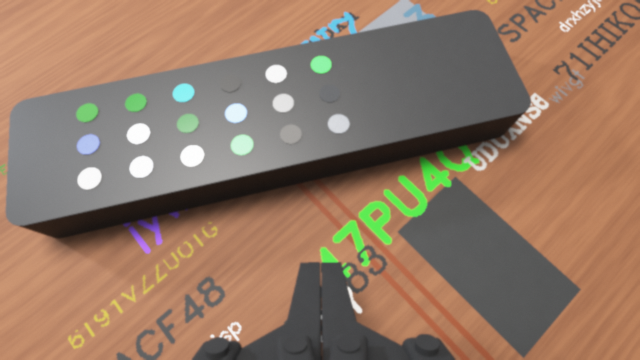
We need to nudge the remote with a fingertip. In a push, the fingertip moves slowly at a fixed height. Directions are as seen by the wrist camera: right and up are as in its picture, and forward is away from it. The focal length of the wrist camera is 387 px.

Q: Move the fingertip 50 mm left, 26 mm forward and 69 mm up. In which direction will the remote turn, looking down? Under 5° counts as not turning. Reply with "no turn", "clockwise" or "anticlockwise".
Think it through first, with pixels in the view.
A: The push goes from (321, 294) to (182, 82).
In the view, it goes mostly up.
The center of mass is at (274, 119). Projected to the push's height, it's at (273, 114).
The push's line passes left of the center of mass.
Pushing up, left of the center of mass, turns it clockwise.
Answer: clockwise

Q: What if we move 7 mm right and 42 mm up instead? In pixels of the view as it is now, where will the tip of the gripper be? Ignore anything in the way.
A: (346, 153)
